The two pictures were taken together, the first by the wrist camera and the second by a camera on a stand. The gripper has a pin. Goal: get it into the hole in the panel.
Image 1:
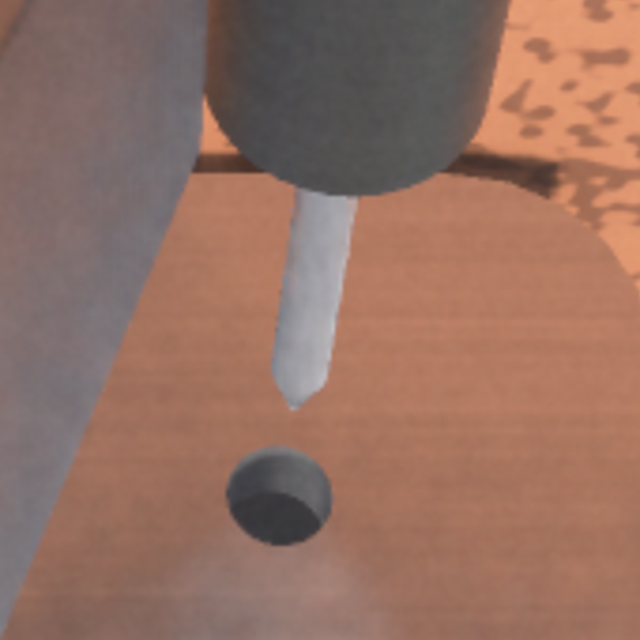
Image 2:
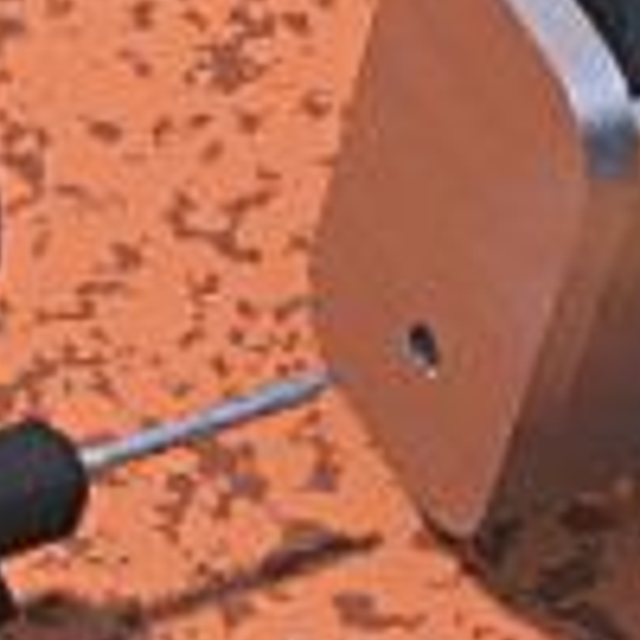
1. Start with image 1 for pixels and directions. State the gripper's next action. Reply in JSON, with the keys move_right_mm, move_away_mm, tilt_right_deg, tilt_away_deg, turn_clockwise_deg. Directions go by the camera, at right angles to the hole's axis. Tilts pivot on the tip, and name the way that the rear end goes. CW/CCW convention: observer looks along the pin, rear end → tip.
{"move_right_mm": -0.1, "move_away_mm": -0.8, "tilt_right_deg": 0, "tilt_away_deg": 0, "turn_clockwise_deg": 0}
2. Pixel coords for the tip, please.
[293, 406]
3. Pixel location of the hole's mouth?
[279, 495]
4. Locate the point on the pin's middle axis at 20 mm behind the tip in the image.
[327, 187]
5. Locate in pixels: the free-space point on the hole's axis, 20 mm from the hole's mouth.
[307, 294]
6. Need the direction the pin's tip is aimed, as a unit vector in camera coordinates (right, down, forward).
[-0.01, 0.63, 0.78]
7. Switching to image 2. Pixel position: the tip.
[344, 376]
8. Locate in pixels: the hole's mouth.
[423, 346]
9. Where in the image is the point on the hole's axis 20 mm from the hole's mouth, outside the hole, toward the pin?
[225, 415]
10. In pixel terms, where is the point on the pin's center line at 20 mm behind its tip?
[144, 445]
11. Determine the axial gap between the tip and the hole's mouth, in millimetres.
8 mm
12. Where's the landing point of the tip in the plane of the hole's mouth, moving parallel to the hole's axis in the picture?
[421, 349]
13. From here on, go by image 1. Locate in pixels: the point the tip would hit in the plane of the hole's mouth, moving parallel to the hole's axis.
[283, 480]
